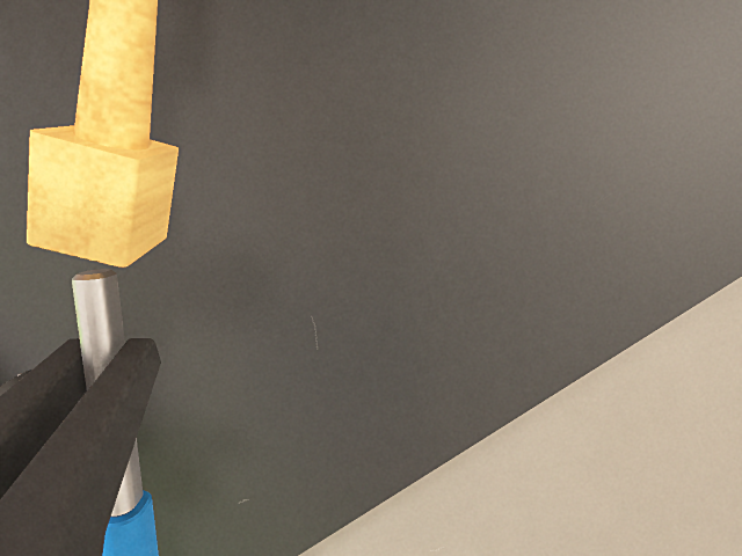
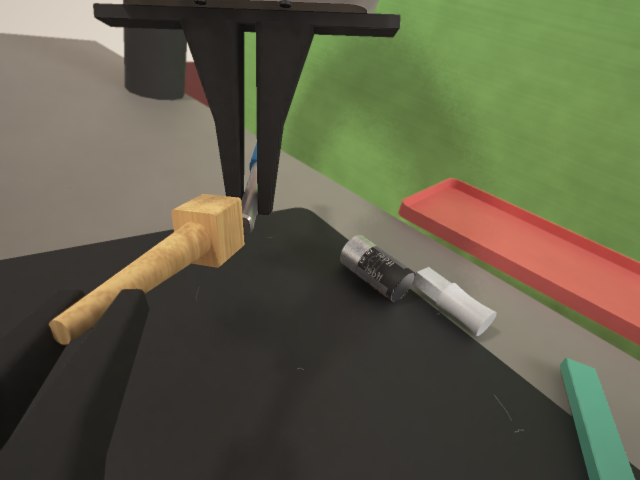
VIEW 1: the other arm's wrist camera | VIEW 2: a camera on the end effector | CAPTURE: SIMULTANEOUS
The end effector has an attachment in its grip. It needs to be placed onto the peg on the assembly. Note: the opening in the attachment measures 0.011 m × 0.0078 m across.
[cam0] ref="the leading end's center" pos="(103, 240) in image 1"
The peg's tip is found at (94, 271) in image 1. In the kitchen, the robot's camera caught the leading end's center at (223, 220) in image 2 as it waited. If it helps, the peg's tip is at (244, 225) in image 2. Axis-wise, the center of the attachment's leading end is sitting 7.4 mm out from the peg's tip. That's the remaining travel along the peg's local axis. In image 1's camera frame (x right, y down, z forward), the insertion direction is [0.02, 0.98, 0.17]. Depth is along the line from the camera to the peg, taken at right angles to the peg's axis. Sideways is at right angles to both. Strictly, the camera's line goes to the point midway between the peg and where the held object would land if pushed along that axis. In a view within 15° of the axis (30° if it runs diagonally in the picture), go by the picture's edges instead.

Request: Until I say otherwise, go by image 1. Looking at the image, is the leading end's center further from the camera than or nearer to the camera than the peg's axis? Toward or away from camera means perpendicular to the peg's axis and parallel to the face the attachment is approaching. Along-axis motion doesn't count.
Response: Nearer
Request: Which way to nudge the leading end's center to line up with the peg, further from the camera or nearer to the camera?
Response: Further
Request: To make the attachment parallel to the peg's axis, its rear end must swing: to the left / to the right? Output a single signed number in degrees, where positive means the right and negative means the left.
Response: -10
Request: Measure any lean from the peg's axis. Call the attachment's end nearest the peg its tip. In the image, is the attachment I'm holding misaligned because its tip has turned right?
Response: No
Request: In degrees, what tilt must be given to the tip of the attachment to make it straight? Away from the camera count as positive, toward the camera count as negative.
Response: -18°
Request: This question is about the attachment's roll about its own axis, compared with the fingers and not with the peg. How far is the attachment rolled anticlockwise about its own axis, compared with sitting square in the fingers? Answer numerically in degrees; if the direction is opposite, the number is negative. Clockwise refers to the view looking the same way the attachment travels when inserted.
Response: -2
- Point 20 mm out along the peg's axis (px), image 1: (82, 180)
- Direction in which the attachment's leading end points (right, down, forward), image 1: [-0.27, 0.90, 0.34]
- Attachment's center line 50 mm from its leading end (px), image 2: (143, 274)
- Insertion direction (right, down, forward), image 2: [0.00, -0.57, 0.82]
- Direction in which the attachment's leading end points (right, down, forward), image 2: [0.28, -0.38, 0.88]
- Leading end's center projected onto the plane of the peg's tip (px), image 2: (226, 211)
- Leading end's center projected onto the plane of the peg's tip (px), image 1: (108, 276)
